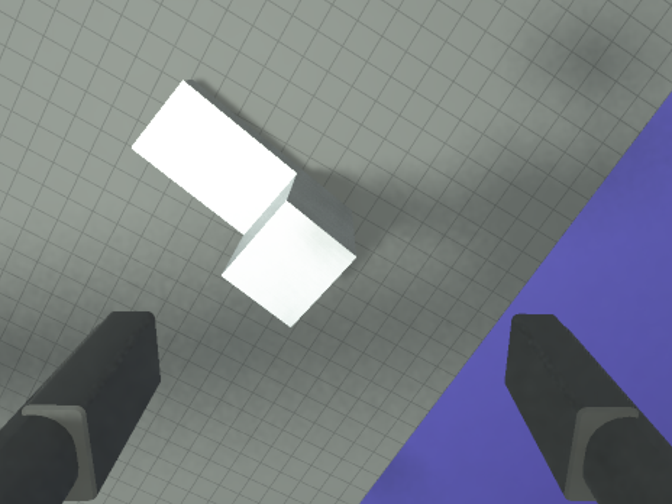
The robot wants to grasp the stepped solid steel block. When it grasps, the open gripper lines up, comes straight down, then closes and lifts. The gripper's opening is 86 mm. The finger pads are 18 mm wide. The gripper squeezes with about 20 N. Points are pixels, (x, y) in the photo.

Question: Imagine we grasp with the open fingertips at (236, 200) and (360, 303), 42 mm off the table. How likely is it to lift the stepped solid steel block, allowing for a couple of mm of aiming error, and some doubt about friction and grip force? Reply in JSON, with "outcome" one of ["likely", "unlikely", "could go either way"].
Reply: {"outcome": "could go either way"}
